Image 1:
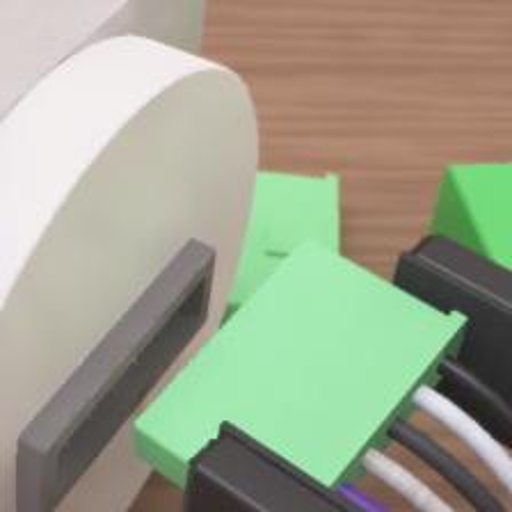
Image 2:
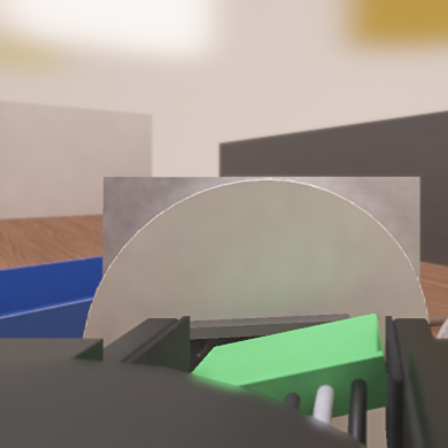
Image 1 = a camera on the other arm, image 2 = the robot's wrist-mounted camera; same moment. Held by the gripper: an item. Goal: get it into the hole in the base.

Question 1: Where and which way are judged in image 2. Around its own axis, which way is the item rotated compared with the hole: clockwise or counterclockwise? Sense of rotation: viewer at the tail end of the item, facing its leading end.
counterclockwise
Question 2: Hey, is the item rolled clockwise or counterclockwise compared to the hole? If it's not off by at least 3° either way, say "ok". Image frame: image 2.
counterclockwise
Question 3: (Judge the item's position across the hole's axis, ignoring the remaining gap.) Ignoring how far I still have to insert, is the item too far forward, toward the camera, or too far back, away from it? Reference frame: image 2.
It's too far forward.
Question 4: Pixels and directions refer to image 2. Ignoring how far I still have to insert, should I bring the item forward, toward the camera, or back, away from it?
I should bring it back.
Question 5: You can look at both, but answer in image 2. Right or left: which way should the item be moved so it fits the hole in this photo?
left
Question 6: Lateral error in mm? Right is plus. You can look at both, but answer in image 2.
8.6 mm
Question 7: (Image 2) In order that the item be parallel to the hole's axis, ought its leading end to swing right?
no
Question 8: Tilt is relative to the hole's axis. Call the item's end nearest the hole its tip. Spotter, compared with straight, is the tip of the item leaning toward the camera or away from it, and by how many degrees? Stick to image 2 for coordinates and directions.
Toward the camera, 2.0°
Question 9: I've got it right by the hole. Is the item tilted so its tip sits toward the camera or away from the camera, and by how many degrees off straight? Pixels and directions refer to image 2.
Tip toward the camera, 2.0°
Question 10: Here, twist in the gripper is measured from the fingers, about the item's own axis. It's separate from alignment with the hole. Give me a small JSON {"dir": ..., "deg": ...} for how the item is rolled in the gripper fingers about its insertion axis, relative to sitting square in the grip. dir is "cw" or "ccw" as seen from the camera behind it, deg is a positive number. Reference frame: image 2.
{"dir": "ccw", "deg": 11.8}
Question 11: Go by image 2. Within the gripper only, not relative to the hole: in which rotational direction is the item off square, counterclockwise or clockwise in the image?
Counterclockwise
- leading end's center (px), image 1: (222, 343)
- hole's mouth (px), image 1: (134, 380)
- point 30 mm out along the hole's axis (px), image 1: (336, 479)
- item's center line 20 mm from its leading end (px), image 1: (347, 421)
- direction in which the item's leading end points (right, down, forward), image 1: [-0.73, -0.45, 0.51]
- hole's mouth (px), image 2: (260, 354)
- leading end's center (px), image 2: (298, 347)
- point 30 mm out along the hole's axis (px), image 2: (244, 420)
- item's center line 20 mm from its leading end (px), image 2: (281, 390)
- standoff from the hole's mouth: 8.2 mm
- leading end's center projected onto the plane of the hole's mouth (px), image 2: (298, 335)
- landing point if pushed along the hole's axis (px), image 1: (170, 318)
